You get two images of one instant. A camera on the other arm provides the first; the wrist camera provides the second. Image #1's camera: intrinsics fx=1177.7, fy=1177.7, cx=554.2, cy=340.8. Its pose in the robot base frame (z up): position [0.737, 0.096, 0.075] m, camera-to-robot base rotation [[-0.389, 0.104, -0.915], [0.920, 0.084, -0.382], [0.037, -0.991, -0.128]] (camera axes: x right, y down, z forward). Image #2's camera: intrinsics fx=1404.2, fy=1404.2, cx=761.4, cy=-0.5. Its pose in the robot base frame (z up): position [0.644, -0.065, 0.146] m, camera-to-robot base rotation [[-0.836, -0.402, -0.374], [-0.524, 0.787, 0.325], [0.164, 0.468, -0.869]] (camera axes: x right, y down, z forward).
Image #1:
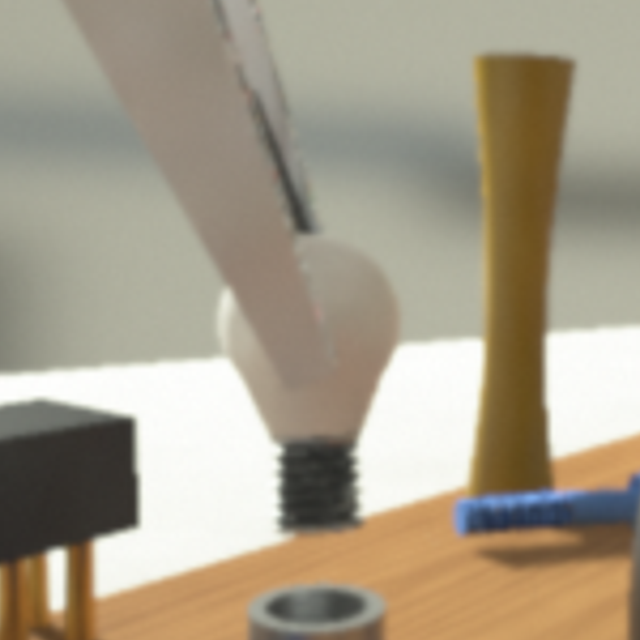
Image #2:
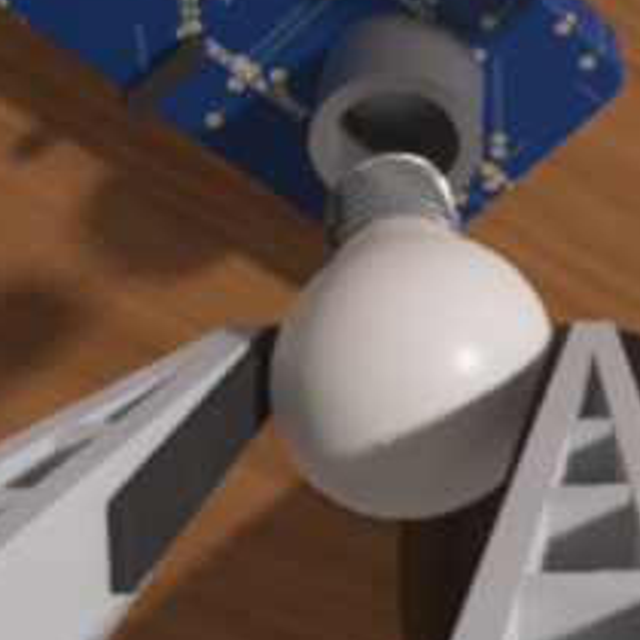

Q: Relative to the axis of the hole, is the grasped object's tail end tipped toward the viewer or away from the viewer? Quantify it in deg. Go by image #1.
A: away, 9°

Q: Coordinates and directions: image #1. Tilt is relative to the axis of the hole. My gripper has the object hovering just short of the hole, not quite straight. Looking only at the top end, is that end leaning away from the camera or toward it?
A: Away from the camera.

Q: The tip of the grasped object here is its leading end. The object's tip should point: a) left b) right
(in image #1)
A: a

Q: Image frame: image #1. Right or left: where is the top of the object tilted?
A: left
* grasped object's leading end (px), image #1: (318, 528)
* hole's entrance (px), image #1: (317, 606)
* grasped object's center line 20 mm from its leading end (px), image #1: (313, 369)
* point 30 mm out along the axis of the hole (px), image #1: (319, 372)
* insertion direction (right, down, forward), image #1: [-0.04, 0.99, 0.13]
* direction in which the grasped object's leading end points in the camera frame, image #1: [0.04, 1.00, -0.01]
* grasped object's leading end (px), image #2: (389, 203)
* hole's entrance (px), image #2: (396, 144)
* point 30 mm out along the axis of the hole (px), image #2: (374, 342)
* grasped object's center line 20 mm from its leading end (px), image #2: (409, 328)
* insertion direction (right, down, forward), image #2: [-0.16, -0.47, 0.87]
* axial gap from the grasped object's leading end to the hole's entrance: 10.1 mm
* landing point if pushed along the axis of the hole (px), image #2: (395, 145)
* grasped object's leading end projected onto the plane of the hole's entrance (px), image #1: (317, 606)
